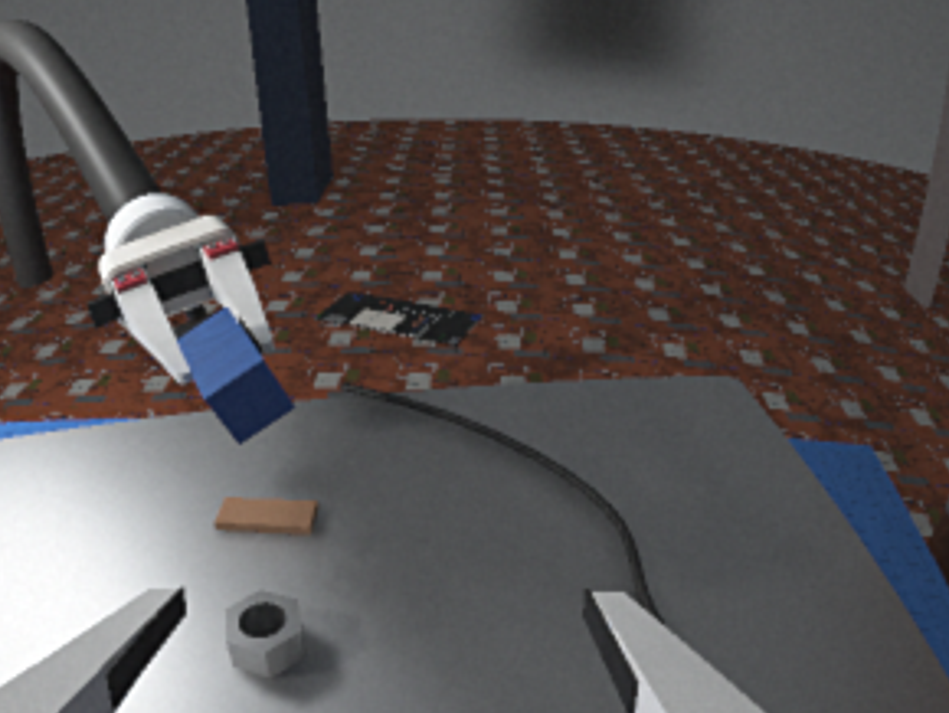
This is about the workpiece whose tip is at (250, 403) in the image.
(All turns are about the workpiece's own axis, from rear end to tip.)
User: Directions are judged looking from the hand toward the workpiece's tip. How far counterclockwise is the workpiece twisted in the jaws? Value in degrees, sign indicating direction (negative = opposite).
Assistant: -16
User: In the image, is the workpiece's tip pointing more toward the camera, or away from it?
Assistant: toward
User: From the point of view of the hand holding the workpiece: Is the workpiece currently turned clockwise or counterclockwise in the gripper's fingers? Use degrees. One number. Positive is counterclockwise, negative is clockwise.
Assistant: -16
